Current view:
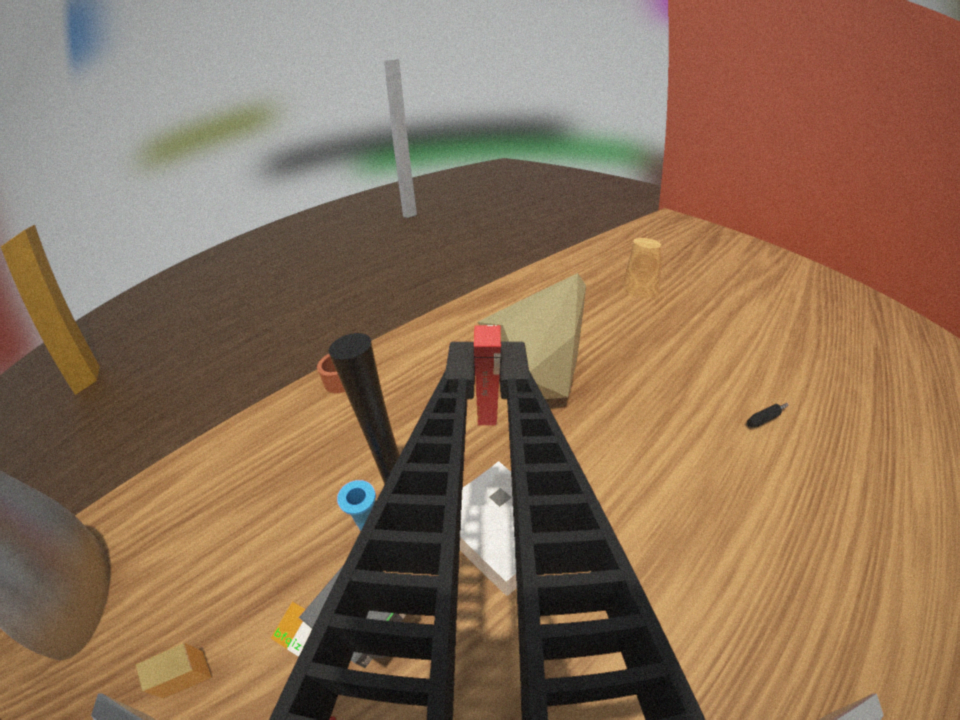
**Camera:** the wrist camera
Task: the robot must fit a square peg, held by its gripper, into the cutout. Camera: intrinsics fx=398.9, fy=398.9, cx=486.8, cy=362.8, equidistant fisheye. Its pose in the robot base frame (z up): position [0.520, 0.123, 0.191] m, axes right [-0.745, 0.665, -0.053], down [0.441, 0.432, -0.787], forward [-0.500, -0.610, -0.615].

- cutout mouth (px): (500, 497)
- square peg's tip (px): (487, 416)
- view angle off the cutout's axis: 33 deg
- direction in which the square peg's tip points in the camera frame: [0.00, 0.55, 0.83]
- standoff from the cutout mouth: 53 mm
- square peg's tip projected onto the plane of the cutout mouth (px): (492, 490)
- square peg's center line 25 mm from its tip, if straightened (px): (483, 369)
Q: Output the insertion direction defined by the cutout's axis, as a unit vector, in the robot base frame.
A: [0.00, 0.00, -1.00]
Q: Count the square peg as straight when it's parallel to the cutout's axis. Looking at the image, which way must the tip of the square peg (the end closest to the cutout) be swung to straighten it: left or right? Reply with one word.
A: right
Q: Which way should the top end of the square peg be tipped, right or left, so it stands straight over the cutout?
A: It should be tipped left.
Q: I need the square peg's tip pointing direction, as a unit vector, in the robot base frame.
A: [-0.17, -0.27, -0.95]
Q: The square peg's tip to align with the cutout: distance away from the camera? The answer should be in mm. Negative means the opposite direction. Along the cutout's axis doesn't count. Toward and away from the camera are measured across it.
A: -5
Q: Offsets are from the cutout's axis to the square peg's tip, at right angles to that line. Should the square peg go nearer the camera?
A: Yes
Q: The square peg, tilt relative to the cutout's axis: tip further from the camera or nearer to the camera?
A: further
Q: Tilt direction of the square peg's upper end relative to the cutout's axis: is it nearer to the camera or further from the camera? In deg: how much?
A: 19 deg nearer
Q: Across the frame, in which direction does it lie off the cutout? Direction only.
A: left
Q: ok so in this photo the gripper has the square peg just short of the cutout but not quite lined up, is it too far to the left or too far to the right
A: too far to the left
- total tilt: 19 deg
